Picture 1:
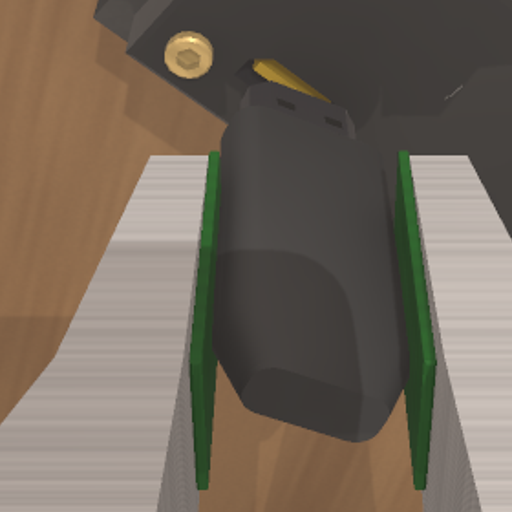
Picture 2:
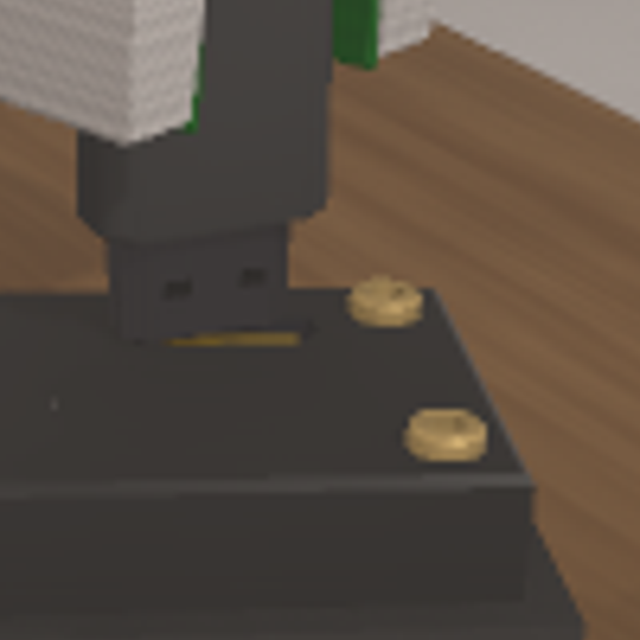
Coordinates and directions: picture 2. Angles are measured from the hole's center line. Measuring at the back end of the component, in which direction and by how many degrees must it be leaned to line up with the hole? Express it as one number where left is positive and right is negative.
-2°
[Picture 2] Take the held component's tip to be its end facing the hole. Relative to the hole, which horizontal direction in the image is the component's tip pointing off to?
Right
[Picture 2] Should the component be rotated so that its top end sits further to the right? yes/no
yes
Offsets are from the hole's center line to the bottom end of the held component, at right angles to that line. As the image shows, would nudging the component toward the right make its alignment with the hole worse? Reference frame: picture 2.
No
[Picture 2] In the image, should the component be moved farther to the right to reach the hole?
Yes
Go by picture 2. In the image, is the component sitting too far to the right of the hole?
No
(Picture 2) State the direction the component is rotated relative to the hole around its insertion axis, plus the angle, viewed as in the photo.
counterclockwise, 15°
